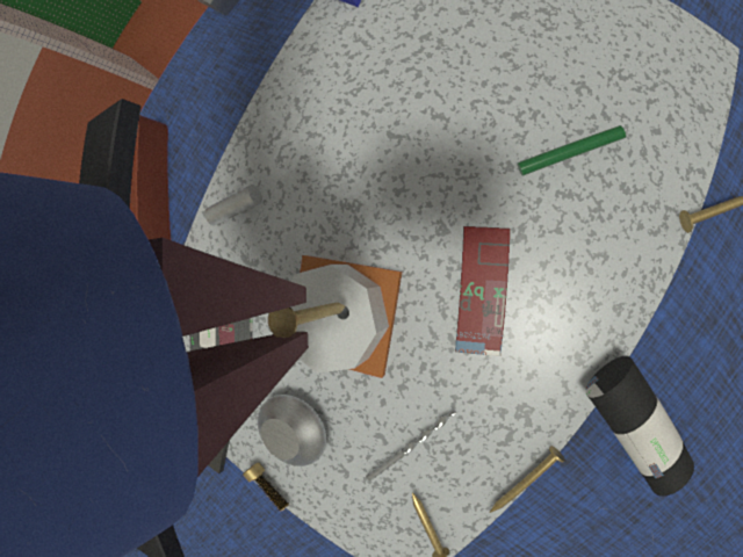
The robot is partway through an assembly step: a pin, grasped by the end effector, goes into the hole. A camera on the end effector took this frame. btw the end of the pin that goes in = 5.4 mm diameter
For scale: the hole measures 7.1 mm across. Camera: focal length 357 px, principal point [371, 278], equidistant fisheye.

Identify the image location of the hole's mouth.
[342, 312]

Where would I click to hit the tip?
[344, 306]

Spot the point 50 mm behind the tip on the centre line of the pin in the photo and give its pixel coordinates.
[287, 320]

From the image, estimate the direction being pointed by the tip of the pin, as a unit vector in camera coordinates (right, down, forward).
[0.33, -0.03, 0.94]

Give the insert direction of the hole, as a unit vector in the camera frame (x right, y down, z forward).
[0.33, -0.03, 0.94]

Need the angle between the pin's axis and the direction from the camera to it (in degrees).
24.5 deg

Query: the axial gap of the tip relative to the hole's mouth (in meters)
0.0020 m

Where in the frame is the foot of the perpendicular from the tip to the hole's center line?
[341, 313]

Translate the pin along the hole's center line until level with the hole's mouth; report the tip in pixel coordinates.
[346, 305]

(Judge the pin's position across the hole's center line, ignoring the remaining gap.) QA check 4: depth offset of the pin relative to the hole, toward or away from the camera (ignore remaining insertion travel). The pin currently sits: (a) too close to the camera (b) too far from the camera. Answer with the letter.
a

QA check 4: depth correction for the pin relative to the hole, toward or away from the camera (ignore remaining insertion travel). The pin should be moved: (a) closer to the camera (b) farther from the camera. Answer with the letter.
b
